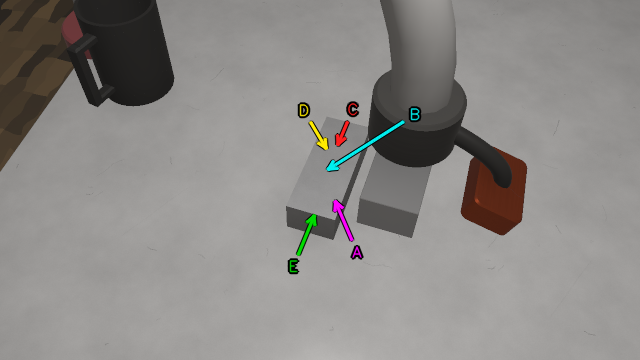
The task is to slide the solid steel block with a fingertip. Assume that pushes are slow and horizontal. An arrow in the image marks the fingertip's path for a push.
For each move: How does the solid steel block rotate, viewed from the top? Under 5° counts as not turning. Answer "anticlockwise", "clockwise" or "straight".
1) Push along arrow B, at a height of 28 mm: anticlockwise
